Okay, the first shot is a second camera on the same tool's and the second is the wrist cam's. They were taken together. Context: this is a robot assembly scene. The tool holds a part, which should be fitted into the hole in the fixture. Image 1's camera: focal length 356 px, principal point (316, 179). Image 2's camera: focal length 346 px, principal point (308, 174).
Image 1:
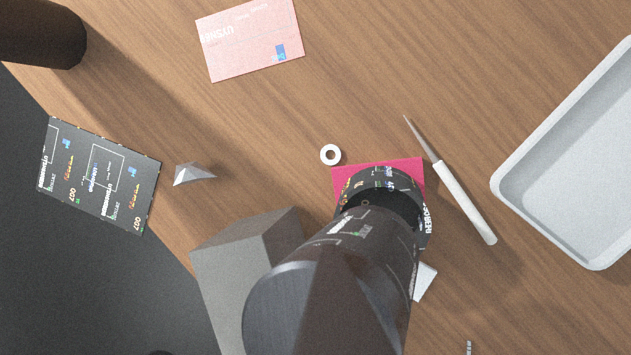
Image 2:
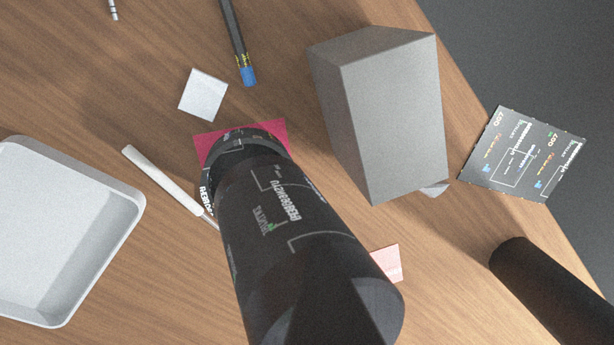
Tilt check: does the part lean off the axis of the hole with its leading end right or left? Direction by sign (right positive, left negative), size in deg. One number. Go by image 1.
10
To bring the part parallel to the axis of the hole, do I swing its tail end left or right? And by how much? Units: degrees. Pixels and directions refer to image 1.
Right, 10°
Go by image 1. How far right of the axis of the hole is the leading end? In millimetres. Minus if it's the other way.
-6.3
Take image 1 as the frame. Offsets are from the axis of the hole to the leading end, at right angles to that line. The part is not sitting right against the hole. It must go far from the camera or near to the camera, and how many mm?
Near to the camera, by 2.4 mm.
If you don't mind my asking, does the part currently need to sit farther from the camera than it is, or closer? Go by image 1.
closer
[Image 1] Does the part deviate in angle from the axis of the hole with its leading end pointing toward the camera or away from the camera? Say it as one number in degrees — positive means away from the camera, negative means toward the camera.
10
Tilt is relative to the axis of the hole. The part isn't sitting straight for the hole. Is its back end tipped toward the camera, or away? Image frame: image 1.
Toward
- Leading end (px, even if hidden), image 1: (371, 250)
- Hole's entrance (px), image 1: (380, 227)
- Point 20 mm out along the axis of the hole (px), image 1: (381, 240)
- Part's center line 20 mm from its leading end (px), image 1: (364, 261)
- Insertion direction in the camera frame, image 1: [0.16, -0.29, 0.94]
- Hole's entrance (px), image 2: (251, 186)
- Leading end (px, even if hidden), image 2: (262, 197)
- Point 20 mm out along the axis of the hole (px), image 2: (252, 195)
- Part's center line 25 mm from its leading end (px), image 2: (273, 219)
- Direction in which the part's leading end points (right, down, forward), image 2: [-0.36, -0.44, 0.82]
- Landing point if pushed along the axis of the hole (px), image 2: (259, 182)
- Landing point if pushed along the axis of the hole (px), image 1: (371, 230)
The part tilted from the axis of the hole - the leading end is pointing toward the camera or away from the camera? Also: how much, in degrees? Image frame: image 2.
Toward, 11°
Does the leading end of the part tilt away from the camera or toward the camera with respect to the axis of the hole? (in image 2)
Toward
